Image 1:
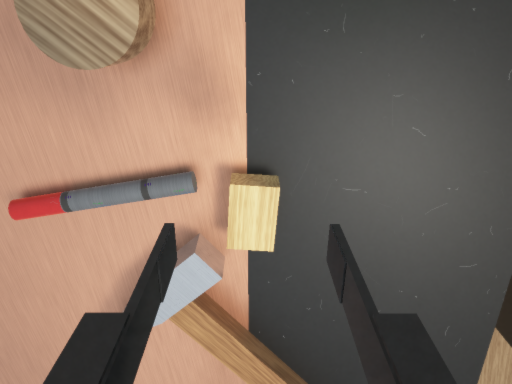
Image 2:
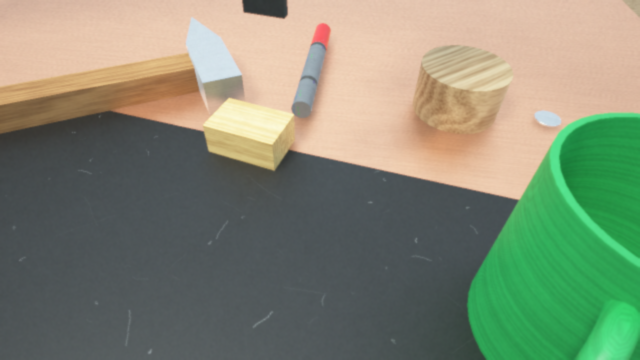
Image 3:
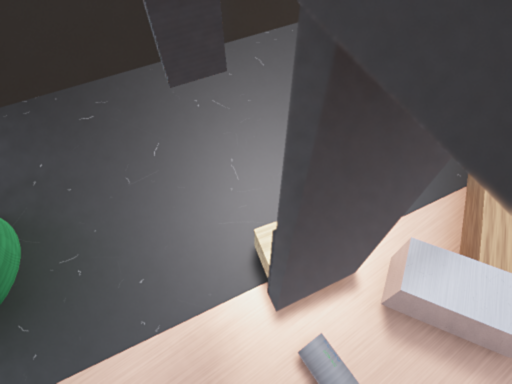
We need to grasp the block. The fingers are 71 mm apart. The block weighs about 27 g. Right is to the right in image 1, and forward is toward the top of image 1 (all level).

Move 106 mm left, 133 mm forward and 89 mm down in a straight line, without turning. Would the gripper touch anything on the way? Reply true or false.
true
